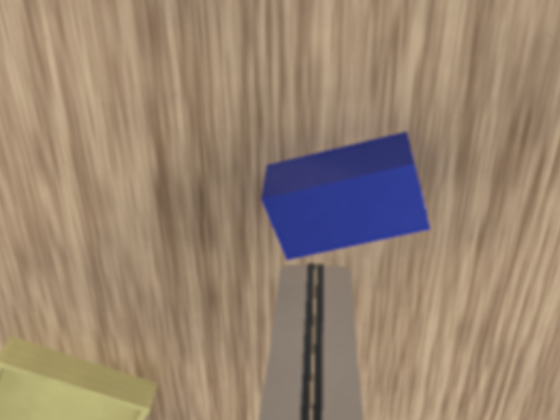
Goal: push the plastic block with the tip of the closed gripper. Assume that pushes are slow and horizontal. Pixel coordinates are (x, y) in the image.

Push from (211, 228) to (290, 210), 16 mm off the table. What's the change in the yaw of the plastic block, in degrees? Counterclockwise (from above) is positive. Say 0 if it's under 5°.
0
